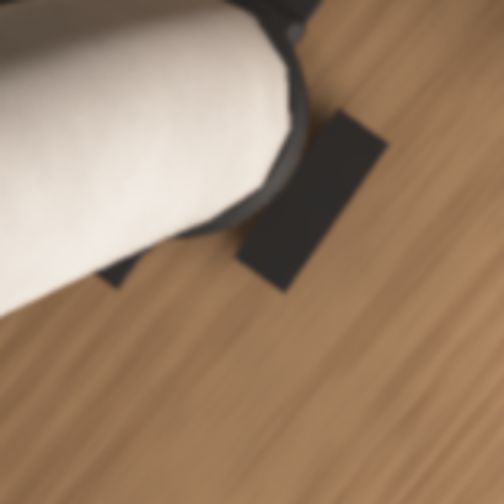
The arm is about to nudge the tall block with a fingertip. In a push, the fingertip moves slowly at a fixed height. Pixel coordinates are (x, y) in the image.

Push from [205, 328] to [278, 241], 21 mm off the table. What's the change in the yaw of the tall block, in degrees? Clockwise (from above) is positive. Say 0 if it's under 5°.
0
